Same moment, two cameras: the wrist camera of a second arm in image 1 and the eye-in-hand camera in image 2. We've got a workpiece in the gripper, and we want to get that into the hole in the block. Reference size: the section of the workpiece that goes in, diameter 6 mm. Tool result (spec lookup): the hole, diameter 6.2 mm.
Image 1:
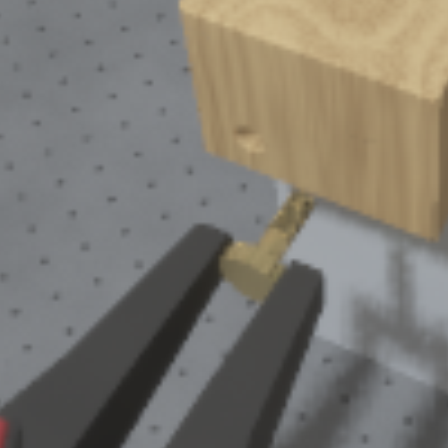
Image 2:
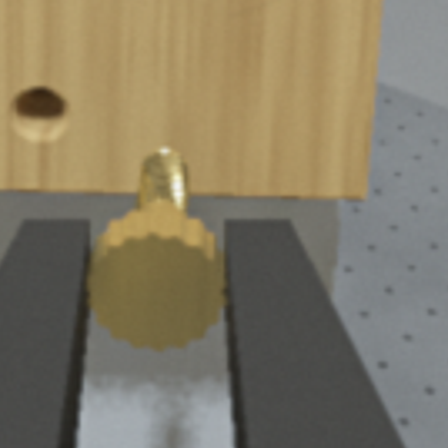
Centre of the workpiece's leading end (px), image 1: [303, 198]
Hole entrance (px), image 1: [249, 139]
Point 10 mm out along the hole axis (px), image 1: [226, 175]
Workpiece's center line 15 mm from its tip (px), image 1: [267, 255]
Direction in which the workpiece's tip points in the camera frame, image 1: [0.51, -0.69, 0.51]
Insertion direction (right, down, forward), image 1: [0.48, -0.70, 0.53]
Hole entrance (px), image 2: [39, 114]
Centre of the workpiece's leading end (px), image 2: [164, 169]
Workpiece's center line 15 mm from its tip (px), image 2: [158, 250]
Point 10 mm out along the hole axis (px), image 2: [30, 159]
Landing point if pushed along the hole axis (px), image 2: [164, 141]
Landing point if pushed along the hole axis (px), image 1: [317, 175]
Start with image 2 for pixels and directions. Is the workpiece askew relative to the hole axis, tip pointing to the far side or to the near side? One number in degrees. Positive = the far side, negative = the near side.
-1
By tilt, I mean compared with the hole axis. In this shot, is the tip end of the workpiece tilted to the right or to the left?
It's tilted to the right.
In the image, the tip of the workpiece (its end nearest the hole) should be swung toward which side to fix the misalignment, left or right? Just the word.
left
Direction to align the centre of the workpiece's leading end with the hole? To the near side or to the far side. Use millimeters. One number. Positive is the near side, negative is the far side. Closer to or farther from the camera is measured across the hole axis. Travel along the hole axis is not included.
2.1
